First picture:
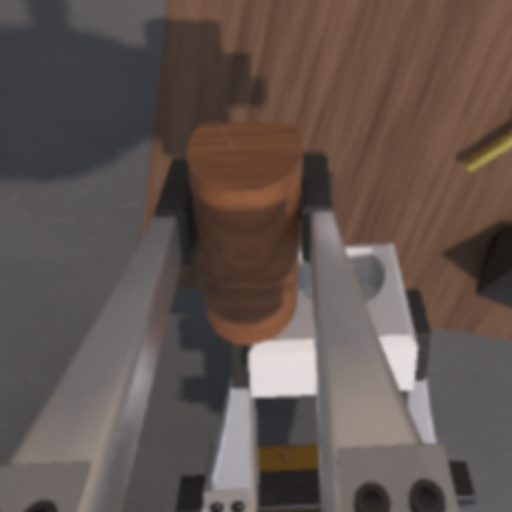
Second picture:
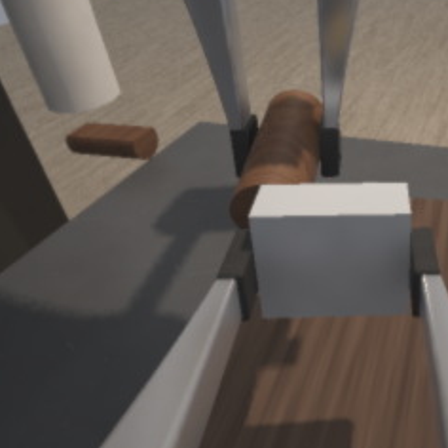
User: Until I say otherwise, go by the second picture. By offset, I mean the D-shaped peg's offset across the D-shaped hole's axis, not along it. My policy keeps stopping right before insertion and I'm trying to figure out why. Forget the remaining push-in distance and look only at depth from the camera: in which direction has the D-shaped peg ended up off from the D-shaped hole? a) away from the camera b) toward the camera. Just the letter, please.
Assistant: b

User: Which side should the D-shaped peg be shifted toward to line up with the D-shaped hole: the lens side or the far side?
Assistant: the far side

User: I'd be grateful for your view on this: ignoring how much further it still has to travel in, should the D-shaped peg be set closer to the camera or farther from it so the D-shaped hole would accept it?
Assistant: farther

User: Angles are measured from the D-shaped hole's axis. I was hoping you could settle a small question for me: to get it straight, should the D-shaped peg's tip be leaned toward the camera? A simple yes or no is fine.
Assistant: Yes

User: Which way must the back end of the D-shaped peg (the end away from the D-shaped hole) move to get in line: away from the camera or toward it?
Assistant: Away from the camera

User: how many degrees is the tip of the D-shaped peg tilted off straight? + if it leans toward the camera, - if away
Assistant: -11°

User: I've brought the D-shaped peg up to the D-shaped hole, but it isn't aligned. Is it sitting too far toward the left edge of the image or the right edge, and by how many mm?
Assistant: The left edge, 31.1 mm

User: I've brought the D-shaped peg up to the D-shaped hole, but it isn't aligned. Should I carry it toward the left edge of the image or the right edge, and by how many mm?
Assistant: The right edge, 31.1 mm
